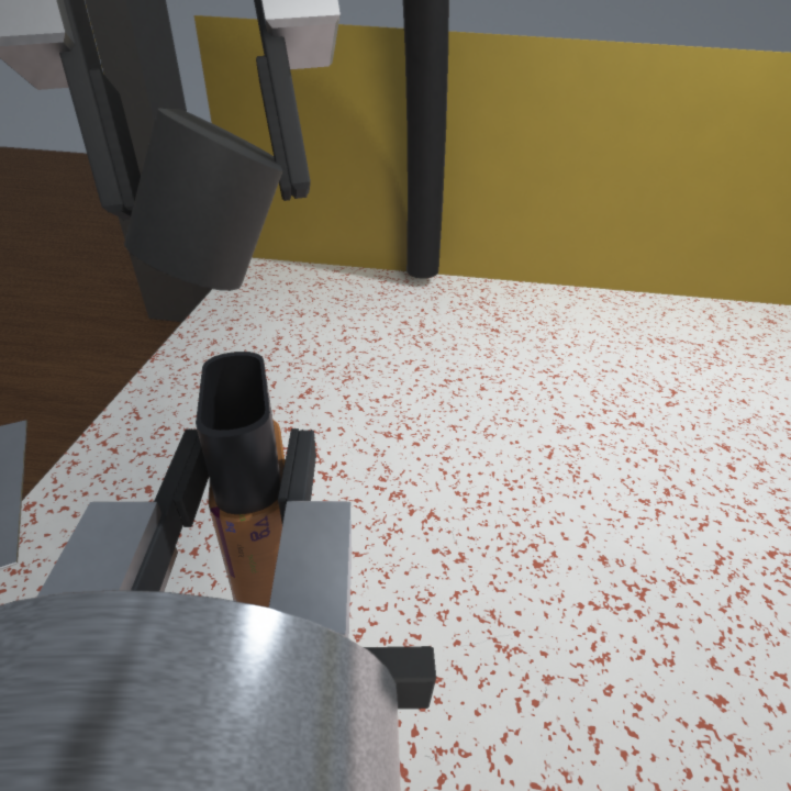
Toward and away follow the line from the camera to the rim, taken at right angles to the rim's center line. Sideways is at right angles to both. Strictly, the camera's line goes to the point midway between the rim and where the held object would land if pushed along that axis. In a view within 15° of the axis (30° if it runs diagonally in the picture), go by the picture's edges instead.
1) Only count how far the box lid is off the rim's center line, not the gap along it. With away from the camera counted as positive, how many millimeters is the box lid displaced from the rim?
3.5 mm
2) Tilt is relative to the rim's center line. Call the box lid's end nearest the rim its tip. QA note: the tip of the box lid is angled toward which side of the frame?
Left
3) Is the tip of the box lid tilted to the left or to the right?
The tip is tilted to the left.
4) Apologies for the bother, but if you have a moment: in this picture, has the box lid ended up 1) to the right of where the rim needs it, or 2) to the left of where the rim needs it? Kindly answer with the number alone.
2
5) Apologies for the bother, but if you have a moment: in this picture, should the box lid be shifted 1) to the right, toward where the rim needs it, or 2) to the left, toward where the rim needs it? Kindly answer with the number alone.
1
